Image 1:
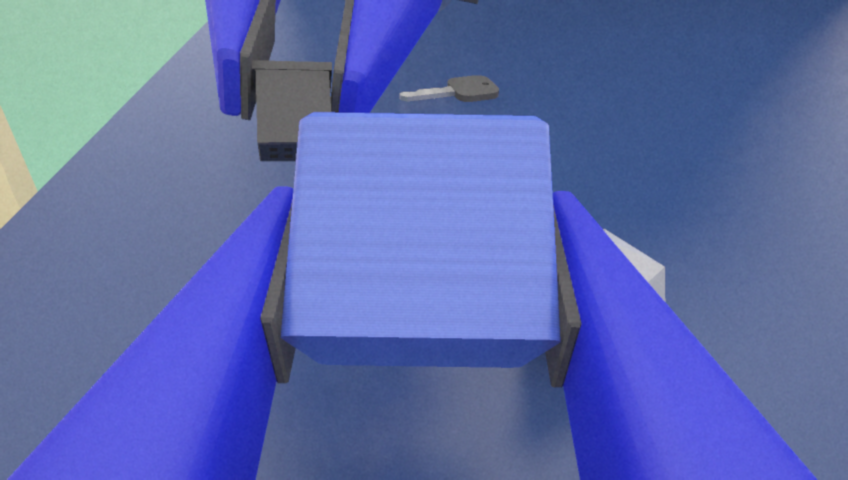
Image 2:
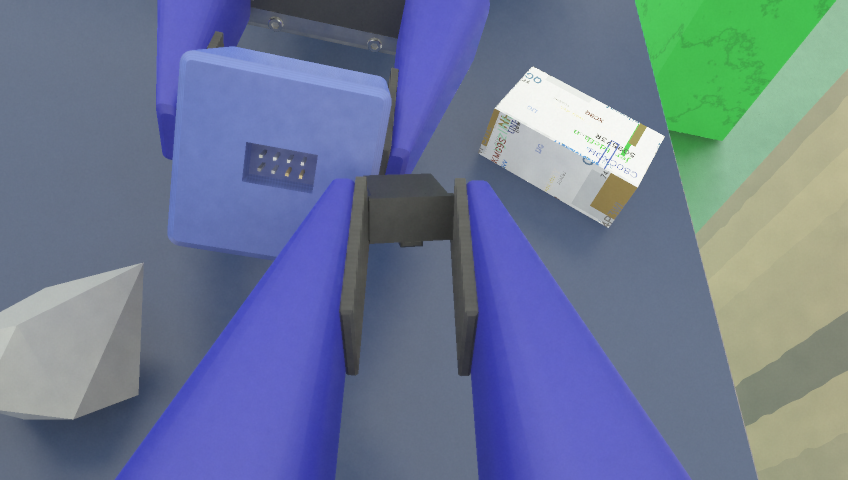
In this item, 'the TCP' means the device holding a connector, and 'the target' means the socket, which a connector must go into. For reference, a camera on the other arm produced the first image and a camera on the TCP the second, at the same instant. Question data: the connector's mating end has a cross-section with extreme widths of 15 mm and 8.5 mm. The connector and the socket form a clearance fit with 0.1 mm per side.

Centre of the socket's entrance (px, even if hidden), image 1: (420, 160)
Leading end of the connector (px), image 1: (295, 152)
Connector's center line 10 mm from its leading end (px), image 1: (294, 110)
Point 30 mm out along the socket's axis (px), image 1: (422, 37)
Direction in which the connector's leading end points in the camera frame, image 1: [0.10, 0.95, -0.30]
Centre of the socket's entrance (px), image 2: (279, 168)
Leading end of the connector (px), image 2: (397, 192)
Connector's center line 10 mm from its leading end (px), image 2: (404, 205)
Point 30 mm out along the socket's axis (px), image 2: (254, 205)
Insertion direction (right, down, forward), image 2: [-0.08, -0.33, 0.94]
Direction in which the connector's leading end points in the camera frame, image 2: [-0.20, -0.34, 0.92]
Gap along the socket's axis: 1.5 mm
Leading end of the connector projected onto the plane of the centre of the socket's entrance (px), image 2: (396, 191)
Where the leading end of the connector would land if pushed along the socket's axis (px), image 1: (295, 159)
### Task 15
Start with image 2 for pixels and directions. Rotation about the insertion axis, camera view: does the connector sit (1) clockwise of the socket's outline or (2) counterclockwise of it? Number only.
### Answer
2
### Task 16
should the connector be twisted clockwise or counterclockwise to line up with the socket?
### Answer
clockwise
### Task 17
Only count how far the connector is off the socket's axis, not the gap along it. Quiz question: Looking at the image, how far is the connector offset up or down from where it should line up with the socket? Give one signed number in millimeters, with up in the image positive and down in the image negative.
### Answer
-5.7 mm
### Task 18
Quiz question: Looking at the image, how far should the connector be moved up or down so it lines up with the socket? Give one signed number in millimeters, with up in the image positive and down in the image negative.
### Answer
+5.7 mm
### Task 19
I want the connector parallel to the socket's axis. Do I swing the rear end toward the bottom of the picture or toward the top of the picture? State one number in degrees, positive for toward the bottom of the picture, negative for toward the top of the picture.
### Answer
-1
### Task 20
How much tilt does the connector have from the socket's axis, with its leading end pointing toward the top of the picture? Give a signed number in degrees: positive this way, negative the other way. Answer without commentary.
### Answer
1
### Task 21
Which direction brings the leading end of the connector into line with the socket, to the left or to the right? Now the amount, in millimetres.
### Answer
25.3 mm left
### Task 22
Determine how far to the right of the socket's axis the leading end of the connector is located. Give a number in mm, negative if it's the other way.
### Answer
25.3
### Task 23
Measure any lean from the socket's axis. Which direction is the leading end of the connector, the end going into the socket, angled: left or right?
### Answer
left
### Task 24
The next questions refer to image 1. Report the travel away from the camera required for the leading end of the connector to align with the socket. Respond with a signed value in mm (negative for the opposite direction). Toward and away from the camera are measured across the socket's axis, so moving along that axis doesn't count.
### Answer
-3.6
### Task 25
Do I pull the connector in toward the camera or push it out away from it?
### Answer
Pull it in toward the camera, 3.6 mm.
